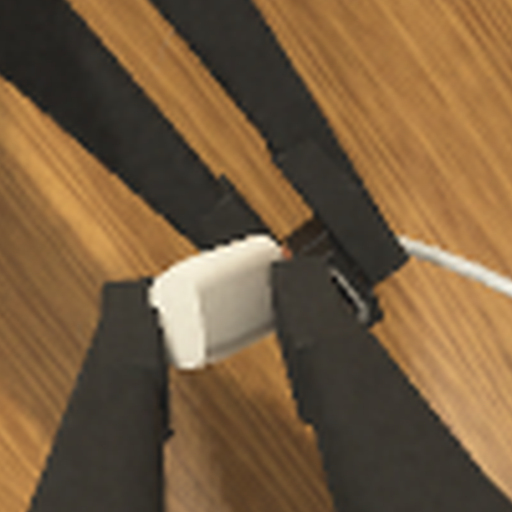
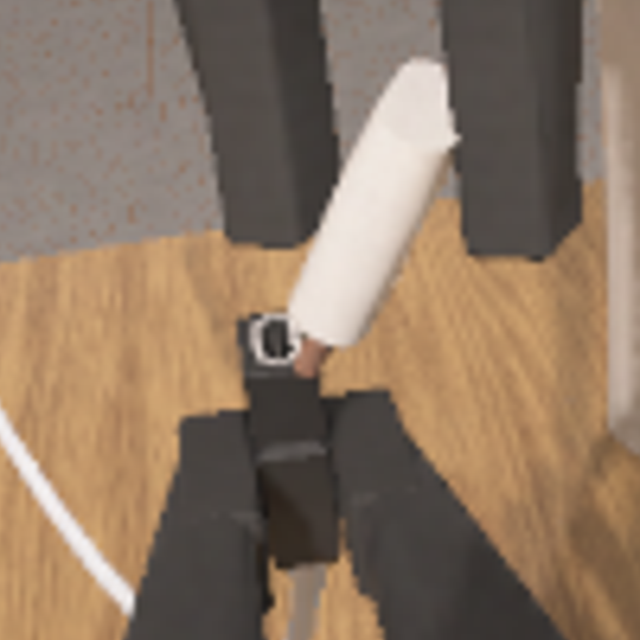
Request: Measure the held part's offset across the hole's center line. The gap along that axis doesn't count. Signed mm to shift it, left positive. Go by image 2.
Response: 3.8 mm
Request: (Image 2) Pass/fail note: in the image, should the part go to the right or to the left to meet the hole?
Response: To the left
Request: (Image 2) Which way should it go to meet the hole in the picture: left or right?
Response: Left
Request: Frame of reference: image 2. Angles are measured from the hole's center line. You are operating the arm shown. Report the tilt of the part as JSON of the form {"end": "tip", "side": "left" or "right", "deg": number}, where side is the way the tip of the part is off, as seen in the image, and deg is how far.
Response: {"end": "tip", "side": "left", "deg": 22}
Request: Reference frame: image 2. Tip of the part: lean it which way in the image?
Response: Right
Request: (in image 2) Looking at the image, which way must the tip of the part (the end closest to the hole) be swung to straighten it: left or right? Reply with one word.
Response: right
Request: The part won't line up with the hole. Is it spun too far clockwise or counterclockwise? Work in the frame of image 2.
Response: It's spun 26° too far clockwise.
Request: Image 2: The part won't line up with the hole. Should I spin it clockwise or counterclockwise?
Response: Spin it 26° counterclockwise.
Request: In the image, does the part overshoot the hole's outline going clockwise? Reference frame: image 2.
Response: Yes.
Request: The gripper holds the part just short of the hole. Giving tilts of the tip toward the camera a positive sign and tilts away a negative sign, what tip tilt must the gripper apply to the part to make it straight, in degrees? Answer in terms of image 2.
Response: +22°
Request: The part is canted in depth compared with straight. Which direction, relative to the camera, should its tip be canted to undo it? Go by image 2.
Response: Toward the camera
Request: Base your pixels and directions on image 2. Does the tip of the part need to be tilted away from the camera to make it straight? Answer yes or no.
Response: no
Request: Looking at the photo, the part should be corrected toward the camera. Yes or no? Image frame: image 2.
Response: No
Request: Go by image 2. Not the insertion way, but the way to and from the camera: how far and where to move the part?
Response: 8.3 mm farther from the camera
